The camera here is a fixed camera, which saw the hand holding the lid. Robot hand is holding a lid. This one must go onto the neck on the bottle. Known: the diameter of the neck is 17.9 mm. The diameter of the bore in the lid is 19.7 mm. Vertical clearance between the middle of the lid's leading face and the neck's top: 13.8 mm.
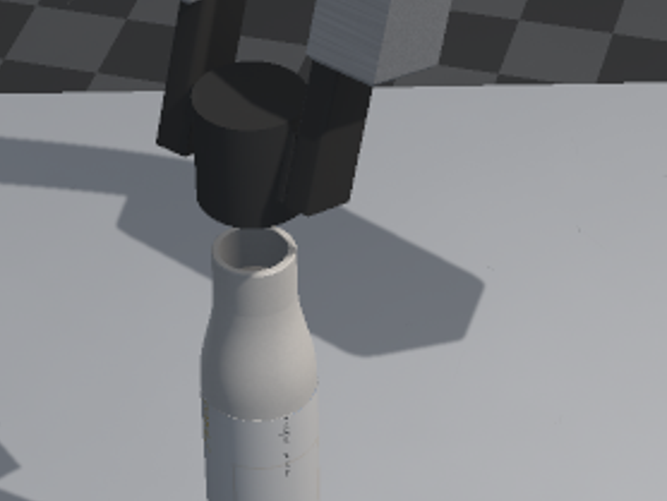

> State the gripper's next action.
It's lined up and straight, so push it straight on.
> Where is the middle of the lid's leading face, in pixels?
(253, 194)
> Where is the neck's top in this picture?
(253, 248)
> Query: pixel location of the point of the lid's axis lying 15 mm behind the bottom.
(251, 135)
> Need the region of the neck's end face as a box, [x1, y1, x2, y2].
[210, 222, 296, 275]
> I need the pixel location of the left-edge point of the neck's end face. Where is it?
(210, 250)
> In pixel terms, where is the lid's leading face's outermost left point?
(196, 196)
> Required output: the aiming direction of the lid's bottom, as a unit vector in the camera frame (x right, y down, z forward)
[0.00, 0.73, 0.69]
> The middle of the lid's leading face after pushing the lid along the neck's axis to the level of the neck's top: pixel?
(256, 246)
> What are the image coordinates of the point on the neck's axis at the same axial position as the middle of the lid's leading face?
(251, 196)
